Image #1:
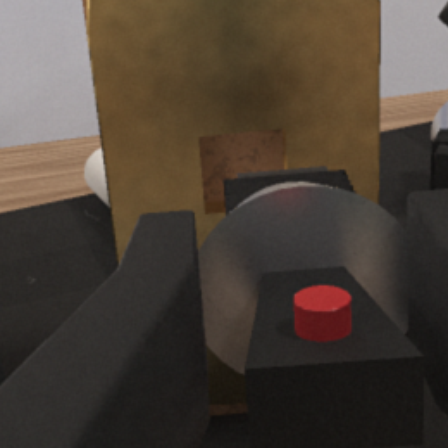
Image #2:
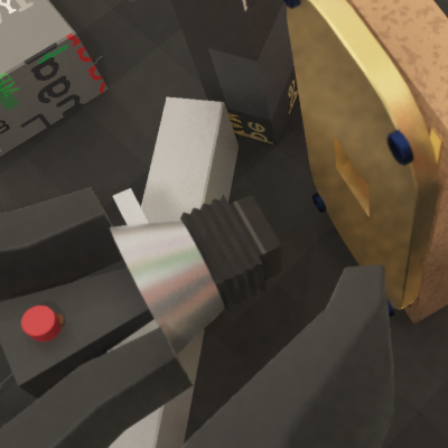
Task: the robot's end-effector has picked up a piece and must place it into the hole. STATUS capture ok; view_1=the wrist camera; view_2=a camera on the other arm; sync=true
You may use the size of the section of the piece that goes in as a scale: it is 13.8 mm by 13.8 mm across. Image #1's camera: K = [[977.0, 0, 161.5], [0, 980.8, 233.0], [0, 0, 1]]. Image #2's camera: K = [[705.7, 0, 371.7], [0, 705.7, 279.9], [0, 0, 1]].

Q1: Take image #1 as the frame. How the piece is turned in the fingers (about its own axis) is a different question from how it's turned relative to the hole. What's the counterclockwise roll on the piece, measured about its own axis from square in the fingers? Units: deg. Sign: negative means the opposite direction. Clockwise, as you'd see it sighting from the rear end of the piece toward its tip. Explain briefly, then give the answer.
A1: Across its tip, its midline runs from (241, 212) to (324, 206)
Square in the fingers, that would run from (241, 212) to (324, 206)
So it's rolled about 0°
Answer: 0

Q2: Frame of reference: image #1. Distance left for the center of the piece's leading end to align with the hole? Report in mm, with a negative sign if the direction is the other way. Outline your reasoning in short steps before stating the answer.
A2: Tip at (283, 209), hole at (244, 172)
Gap along the axis ≈ 24.0 mm
Pushed straight in, it lands at (266, 150)
Its miss has a component of 27.1 px right
Scale that way ≈ 5.53 px/mm
Offset = 27.1 / 5.53 = 4.9 mm
Answer: 4.9

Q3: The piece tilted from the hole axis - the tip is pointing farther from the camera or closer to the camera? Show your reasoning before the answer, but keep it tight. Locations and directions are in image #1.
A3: If it were straight, the piece would be seen about 27° from end-on
It's seen about 22° from end-on
Its rear end leans 27 - 22 = 5° closer to the camera, so its tip points farther from the camera
Answer: farther

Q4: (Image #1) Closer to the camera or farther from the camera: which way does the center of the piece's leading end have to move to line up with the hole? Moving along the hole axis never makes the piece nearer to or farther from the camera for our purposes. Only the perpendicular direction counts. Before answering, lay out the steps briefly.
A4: Image #1: tip at (283, 209), hole at (244, 172)
Image #2: tip at (268, 233), hole at (351, 177)
Let g be the gap along the axis, d the offset away from image #1's camera, and s the offset to the right in image #1
s ≈ 4.9 mm
In image #1 it looks 7.0 mm out along the axis: 0.42 g + 0.91 d - 0.03 s = 7.0
In image #2 it looks 22.2 mm out along the axis: 0.97 g + 0.19 d - 0.13 s = 22.2
Solving: g = 24.2 mm, d = -3.3 mm
Answer: farther

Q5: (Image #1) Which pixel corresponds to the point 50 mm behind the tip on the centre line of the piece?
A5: (325, 371)

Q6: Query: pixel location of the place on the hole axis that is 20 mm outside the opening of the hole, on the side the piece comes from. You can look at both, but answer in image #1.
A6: (254, 222)

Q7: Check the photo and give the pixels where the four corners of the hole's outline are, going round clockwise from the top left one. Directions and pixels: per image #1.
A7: (198, 136), (285, 128), (288, 206), (205, 214)

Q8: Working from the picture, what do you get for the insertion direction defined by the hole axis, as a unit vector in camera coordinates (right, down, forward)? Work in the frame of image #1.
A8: [-0.01, -0.46, 0.89]

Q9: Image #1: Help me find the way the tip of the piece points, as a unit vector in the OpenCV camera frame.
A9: [0.02, -0.38, 0.92]

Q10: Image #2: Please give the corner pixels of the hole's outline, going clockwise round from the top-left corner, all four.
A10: (333, 135), (369, 187), (369, 217), (336, 168)

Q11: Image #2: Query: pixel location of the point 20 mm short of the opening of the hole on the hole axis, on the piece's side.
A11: (277, 217)

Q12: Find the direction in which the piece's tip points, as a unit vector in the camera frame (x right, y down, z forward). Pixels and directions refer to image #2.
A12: [0.86, -0.44, 0.26]

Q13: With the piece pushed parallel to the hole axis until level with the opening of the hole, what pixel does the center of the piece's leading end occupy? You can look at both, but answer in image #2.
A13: (361, 183)

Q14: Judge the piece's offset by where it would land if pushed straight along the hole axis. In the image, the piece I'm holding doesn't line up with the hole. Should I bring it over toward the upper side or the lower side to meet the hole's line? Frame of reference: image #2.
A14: upper

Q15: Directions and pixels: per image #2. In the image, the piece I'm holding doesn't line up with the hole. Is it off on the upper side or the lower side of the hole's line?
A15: lower
